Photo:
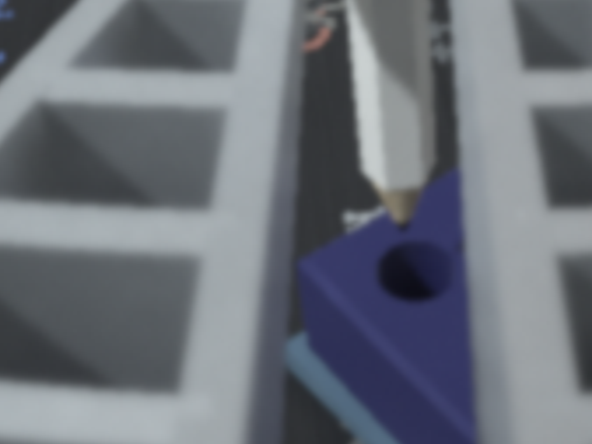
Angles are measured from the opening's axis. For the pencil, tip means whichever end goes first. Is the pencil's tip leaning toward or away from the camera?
It's leaning toward the camera.
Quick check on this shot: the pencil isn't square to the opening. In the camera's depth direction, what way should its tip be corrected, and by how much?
Away from the camera, 3°
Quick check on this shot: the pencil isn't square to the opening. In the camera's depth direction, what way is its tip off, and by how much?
Toward the camera, 3°
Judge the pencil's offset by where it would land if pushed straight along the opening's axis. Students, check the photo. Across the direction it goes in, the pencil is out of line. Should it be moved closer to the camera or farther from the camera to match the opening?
Farther
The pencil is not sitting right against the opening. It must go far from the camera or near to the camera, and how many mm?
Far from the camera, by 1 mm.
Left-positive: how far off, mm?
1 mm
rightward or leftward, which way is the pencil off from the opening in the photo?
leftward
